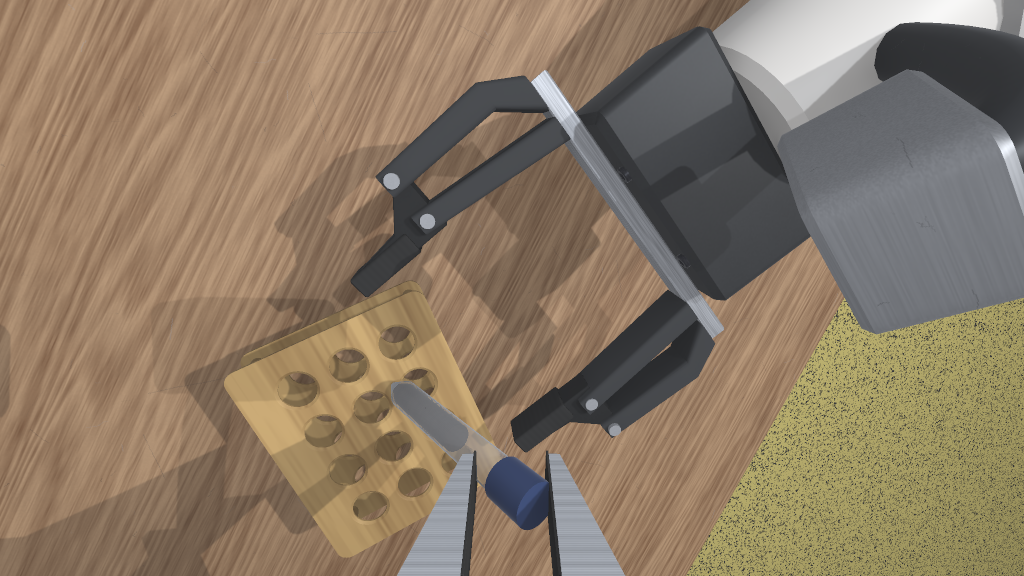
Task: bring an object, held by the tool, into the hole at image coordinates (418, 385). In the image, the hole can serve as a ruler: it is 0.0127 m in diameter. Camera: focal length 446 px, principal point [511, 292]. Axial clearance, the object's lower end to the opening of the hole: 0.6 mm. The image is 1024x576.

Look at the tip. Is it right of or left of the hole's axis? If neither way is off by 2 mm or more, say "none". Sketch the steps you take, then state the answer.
Tip at [393, 385], hole at [418, 385]
Gap along the axis ≈ 0.6 mm
Pushed straight in, it lands at [393, 384]
Its miss has a component of 24.1 px left
Scale that way ≈ 2.78 px/mm
Offset = 24.1 / 2.78 = 8.7 mm
So: Left

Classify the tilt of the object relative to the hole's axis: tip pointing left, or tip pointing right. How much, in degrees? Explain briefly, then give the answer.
Tip at [393, 385]
50 mm back along its center line: [467, 447]
If it were straight, that would be at [401, 462]
The difference has a component of 68.5 px right
At about 3.76 px/mm, that's 68.5 / 3.76 = 18.2 mm
Its tail end leans asin(18.2 / 50) = 21° that way, so its tip points left
So: 21° left

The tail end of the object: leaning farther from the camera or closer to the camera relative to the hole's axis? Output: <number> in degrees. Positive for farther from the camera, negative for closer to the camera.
3

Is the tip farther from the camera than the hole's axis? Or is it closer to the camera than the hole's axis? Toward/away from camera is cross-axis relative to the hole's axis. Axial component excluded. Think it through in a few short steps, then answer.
Tip at [393, 385], hole at [418, 385]
Gap along the axis ≈ 0.6 mm
Pushed straight in, it lands at [393, 384]
Its miss has a component of 5.7 px closer to the camera
Scale that way ≈ 2.48 px/mm
Offset = 5.7 / 2.48 = 2.3 mm
So: Closer

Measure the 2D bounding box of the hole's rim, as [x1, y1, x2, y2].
[401, 369, 435, 401]

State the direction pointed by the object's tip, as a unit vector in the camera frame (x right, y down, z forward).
[-0.62, -0.19, 0.76]
